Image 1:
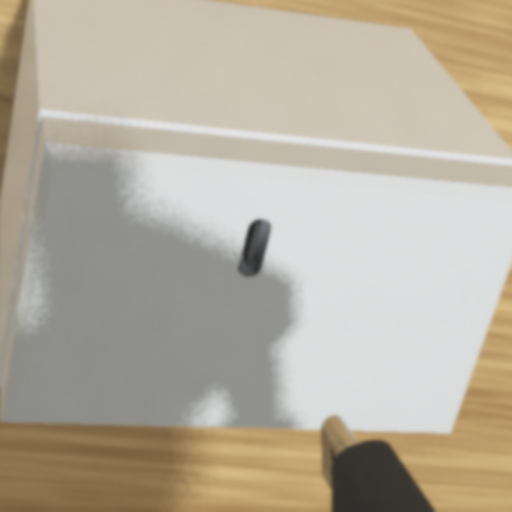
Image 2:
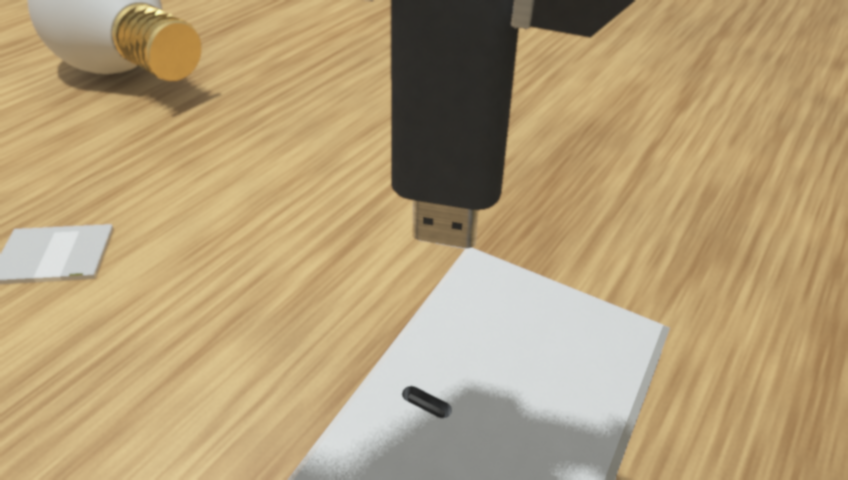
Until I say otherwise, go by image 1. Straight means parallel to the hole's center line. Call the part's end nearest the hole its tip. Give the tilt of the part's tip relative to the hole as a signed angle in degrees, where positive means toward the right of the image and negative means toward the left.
-9.1°
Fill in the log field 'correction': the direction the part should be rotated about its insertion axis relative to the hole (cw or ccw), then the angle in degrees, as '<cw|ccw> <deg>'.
cw 14.3
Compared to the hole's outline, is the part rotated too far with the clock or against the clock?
against
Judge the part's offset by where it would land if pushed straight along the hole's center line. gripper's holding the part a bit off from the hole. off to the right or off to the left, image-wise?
to the right
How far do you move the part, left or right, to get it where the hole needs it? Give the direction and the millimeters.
0.8 mm left
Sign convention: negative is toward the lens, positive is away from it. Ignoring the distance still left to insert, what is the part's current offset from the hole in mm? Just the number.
1.1
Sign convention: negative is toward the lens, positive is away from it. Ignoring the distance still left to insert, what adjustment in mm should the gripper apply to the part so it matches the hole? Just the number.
-1.1
